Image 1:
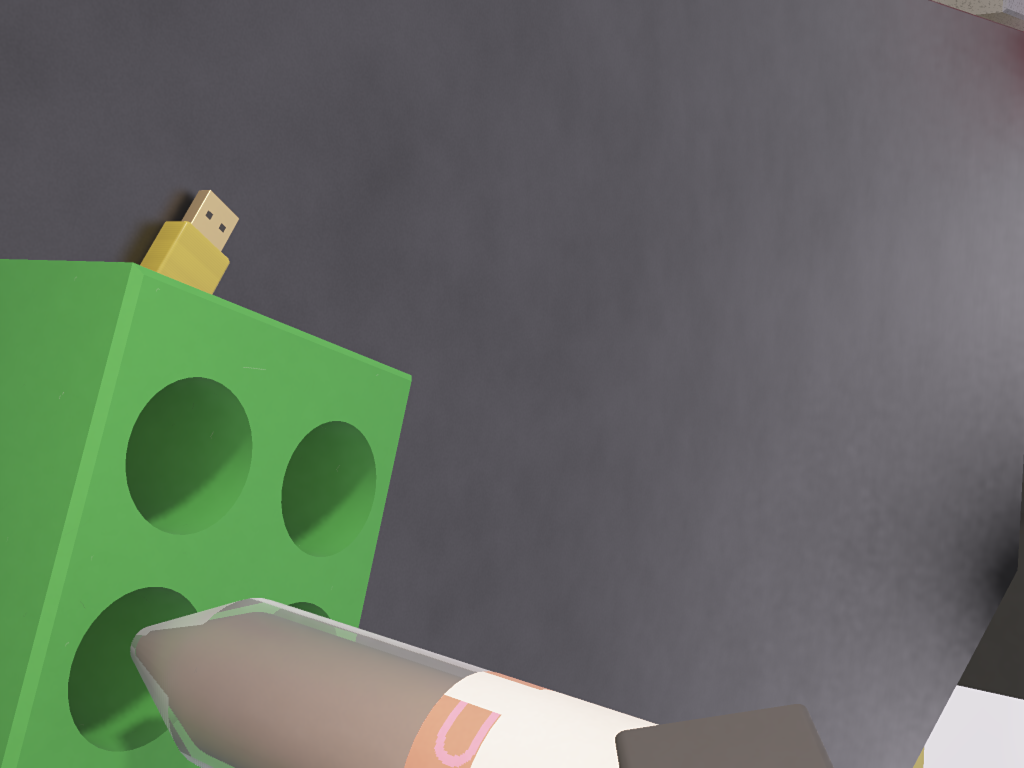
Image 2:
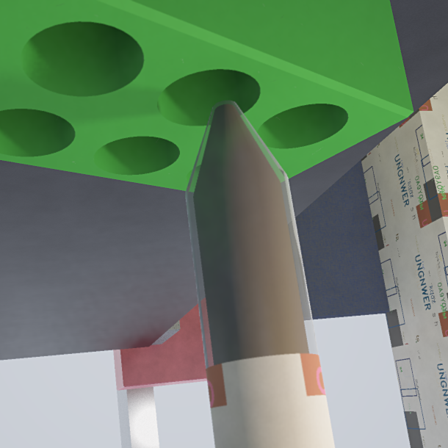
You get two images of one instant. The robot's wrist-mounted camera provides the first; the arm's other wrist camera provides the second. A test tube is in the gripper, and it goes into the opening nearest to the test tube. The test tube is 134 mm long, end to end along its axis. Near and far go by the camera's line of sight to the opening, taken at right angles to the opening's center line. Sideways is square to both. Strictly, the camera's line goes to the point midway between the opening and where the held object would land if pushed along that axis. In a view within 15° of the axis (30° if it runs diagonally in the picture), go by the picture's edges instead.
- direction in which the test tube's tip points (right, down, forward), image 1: [-0.80, -0.10, 0.59]
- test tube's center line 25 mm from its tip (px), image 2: (237, 196)
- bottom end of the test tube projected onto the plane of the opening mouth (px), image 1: (140, 643)
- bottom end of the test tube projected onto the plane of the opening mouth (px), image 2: (223, 101)
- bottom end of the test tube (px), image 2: (224, 107)
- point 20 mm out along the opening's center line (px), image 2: (218, 172)

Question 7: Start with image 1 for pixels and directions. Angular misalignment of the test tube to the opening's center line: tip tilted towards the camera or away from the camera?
away

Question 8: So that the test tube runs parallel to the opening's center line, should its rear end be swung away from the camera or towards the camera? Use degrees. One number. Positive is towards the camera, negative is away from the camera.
-2

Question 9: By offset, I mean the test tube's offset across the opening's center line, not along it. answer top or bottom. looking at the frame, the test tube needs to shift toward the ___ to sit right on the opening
bottom

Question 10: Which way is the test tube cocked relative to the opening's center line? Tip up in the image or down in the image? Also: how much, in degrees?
2 deg up

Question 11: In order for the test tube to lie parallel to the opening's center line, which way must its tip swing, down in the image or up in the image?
down
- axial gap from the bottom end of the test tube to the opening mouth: 1.7 mm
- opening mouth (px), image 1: (140, 668)
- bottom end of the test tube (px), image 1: (147, 645)

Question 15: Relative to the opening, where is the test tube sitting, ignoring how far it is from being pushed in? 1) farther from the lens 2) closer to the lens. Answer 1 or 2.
2
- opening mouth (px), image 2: (208, 100)
